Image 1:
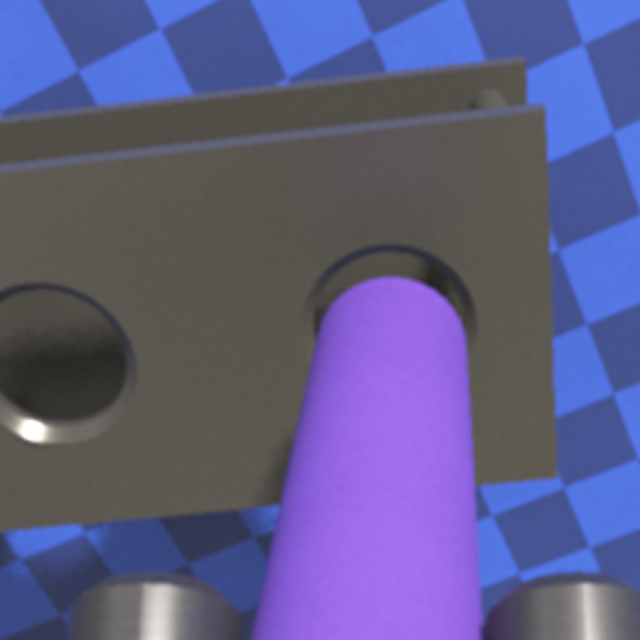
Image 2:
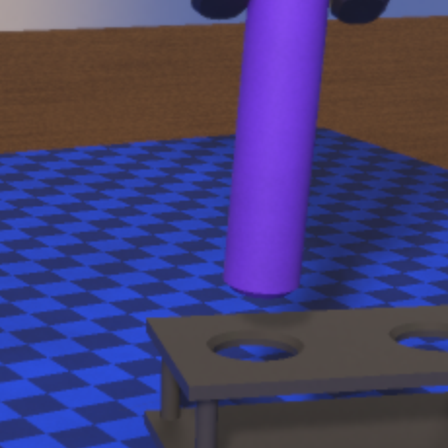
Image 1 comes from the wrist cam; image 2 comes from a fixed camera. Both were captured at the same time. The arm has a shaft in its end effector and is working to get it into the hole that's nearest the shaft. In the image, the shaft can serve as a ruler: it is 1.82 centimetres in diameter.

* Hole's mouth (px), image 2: [255, 345]
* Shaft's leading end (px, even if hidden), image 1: [391, 346]
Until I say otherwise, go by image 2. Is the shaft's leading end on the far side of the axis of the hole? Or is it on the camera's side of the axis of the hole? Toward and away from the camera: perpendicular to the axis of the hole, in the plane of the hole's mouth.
Camera's side
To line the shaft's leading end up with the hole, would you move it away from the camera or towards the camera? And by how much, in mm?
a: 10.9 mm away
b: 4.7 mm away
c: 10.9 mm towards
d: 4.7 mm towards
b
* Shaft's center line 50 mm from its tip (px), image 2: [280, 82]
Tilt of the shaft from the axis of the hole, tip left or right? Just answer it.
Left
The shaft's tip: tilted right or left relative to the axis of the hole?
Left
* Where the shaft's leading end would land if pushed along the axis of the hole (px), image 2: [258, 351]
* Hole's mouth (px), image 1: [389, 330]
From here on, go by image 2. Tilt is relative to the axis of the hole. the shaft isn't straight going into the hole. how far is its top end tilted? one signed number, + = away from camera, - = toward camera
-4°
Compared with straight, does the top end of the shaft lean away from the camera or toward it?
toward
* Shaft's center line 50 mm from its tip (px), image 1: [376, 537]
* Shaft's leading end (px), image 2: [260, 287]
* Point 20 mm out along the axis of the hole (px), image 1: [391, 396]
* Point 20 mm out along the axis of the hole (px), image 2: [258, 265]
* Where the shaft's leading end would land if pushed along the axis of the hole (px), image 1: [389, 296]
